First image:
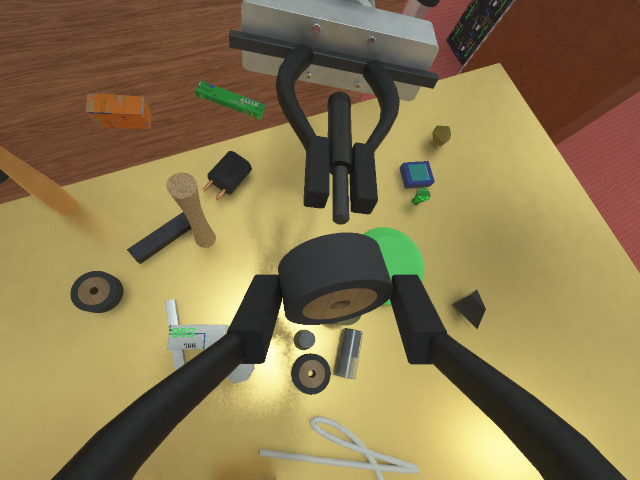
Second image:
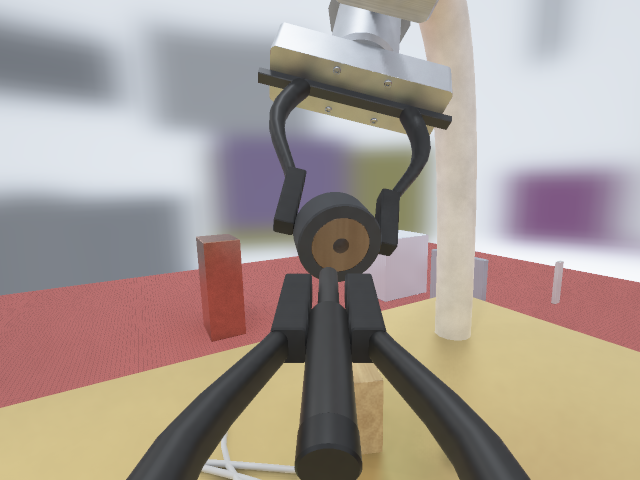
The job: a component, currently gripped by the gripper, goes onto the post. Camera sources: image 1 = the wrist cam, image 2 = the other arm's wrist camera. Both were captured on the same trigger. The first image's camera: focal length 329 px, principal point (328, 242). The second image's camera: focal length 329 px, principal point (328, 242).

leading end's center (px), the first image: (329, 260)
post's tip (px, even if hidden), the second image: (328, 273)

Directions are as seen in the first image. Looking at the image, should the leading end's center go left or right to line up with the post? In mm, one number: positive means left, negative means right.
-5.1

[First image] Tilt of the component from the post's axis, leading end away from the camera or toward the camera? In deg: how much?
away, 1°

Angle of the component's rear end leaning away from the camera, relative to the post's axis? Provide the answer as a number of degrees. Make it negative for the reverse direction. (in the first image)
-1
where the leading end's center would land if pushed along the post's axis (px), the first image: (329, 215)
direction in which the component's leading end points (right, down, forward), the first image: [-0.21, -0.84, 0.50]

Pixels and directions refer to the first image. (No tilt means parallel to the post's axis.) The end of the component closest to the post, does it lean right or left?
It leans left.
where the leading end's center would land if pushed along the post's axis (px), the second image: (342, 265)

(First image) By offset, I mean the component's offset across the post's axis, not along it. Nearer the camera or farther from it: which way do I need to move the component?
Farther from it.

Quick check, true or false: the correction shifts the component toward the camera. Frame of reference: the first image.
False
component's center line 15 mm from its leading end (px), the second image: (334, 233)
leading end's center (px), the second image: (341, 245)
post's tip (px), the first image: (340, 221)
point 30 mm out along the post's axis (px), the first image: (341, 283)
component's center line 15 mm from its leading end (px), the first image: (337, 294)
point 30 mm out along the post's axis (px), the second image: (328, 246)
